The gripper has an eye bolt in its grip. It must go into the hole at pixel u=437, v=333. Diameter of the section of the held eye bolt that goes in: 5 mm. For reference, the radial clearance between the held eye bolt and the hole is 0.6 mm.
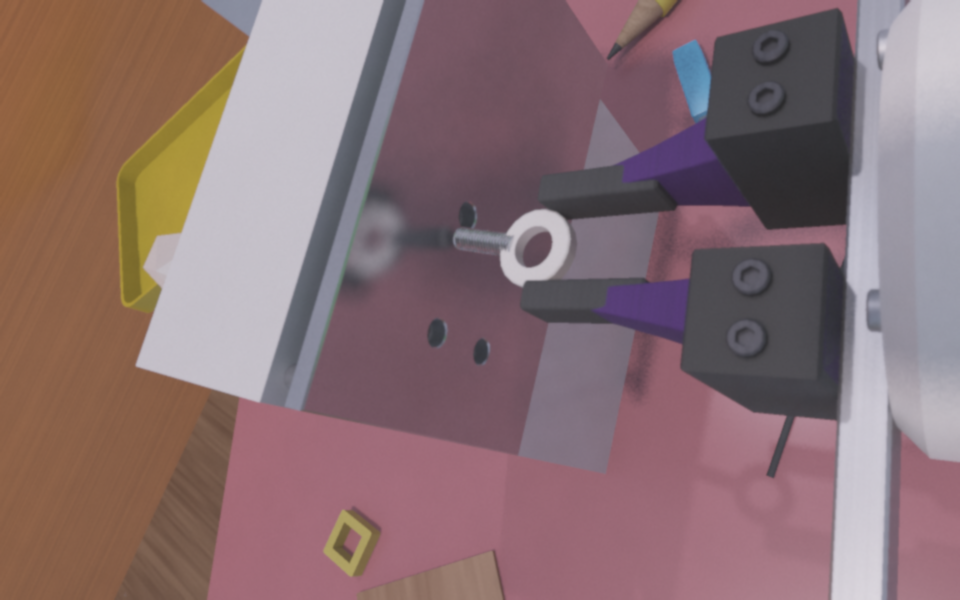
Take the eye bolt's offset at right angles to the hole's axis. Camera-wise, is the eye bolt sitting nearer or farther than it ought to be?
farther
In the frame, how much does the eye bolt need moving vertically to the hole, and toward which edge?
21 mm, toward the bottom edge
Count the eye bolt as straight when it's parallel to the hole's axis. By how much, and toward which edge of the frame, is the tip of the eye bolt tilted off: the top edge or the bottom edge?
5° toward the top edge
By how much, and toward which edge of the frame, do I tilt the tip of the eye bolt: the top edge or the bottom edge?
5° toward the bottom edge
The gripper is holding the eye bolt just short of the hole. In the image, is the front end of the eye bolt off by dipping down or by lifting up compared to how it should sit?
up
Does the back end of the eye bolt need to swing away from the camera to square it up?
Yes
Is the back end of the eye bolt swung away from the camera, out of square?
No
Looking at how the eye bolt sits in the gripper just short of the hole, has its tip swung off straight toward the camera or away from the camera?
Its tip has swung 5° away from the camera.
